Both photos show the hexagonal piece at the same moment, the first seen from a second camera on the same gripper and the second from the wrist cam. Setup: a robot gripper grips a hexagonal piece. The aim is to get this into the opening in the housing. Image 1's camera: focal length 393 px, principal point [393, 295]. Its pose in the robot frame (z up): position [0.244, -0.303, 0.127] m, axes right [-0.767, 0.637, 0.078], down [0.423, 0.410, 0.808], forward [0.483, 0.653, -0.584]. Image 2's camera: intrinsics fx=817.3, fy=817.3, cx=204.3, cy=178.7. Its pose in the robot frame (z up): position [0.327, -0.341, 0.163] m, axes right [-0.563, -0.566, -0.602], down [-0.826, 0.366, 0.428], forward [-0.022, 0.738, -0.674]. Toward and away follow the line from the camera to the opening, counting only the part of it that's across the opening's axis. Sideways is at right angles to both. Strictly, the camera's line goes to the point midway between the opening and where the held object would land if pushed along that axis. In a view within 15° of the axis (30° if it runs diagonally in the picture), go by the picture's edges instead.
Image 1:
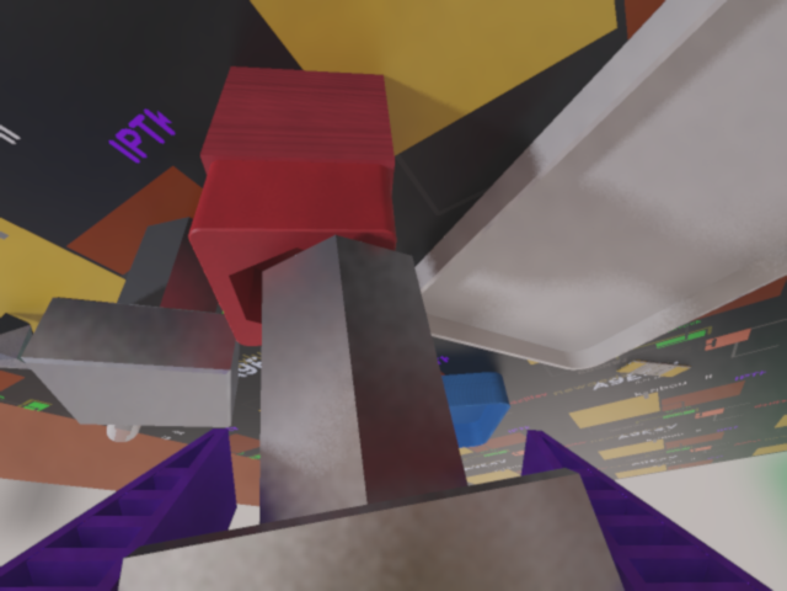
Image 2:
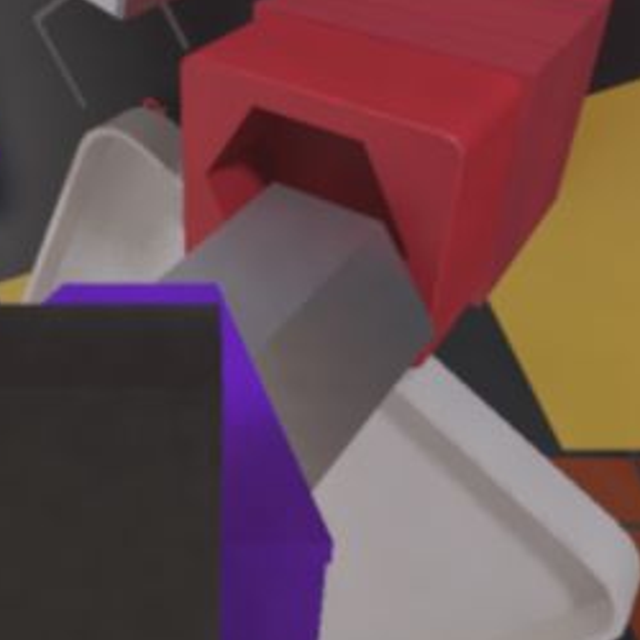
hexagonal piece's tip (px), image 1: [342, 287]
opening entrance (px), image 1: [305, 298]
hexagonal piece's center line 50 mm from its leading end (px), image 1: [369, 523]
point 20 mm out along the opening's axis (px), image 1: [300, 370]
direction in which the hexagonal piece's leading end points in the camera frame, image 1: [-0.17, -0.83, 0.53]
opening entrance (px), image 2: [299, 213]
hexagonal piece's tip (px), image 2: [327, 283]
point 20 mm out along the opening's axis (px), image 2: [226, 276]
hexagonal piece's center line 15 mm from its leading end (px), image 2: [272, 340]
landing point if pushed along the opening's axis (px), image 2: [334, 277]
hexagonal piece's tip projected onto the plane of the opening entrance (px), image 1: [342, 280]
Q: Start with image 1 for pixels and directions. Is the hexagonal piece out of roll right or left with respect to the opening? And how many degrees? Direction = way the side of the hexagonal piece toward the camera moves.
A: left, 3.0°
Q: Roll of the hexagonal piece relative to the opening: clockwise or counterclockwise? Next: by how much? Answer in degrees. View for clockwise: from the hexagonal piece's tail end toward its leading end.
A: counterclockwise, 3.0°
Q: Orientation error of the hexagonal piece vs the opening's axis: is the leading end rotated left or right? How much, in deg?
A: left, 5.5°
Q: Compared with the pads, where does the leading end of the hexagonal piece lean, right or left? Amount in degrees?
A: left, 9.3°
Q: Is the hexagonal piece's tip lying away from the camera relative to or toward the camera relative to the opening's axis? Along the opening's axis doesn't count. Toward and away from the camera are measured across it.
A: toward
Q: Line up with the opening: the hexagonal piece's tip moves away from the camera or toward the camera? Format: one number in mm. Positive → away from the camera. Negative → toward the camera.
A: +8
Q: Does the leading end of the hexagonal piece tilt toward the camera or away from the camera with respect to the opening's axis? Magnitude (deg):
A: toward, 2.4°
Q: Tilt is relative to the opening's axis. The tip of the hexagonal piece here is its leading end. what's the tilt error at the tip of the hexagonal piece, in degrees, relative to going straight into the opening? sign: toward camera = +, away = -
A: +2.4°
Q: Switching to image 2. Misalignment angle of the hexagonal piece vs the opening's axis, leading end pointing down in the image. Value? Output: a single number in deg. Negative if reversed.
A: -0.4
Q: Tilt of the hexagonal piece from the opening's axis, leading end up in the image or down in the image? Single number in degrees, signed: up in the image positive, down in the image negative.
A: +0.4
